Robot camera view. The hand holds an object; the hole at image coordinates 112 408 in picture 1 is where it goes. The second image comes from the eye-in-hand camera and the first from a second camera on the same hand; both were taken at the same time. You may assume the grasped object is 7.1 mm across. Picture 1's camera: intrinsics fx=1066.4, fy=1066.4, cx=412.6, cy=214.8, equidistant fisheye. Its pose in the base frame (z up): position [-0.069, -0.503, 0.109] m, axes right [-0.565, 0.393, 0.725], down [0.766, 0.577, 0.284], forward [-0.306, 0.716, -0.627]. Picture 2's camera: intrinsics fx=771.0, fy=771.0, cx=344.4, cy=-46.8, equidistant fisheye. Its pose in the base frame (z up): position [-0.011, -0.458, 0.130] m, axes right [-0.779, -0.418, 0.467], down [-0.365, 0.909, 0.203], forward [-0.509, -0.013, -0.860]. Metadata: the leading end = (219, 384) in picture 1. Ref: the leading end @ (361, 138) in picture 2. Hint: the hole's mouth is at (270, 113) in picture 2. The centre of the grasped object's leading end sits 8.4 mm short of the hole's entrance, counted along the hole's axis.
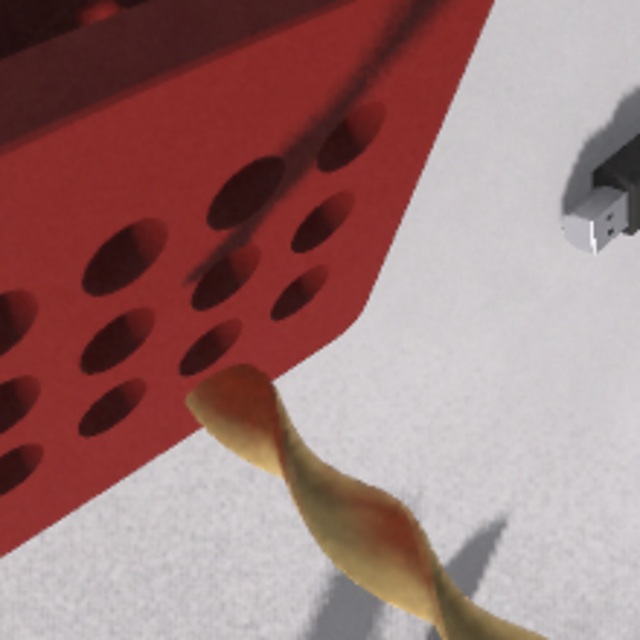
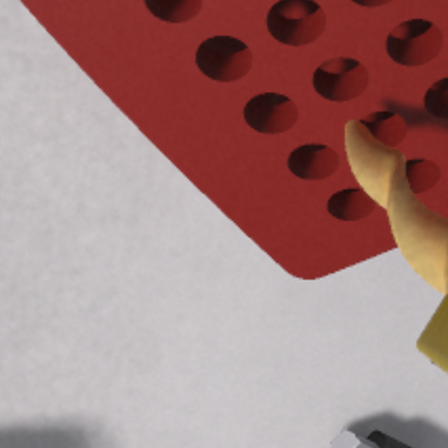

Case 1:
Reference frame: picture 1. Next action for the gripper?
Tilt the object's back end 19 degrees to the far side, pivoting on its leading end. Move the object 8.9 mm left and 9.7 mm to the far side. Then slide it straight in.

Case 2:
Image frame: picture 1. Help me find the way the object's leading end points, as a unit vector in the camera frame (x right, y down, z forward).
[-0.66, -0.47, 0.58]

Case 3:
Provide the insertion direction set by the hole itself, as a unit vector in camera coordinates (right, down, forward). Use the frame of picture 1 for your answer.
[-0.68, -0.66, 0.31]

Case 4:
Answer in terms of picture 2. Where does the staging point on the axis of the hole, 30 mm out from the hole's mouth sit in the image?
(268, 271)

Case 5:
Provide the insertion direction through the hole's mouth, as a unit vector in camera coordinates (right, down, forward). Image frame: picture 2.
[-0.06, -0.48, 0.87]

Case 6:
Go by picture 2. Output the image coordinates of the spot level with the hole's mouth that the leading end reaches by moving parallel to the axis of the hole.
(356, 100)

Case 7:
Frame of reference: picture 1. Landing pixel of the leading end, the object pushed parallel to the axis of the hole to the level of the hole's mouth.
(160, 316)
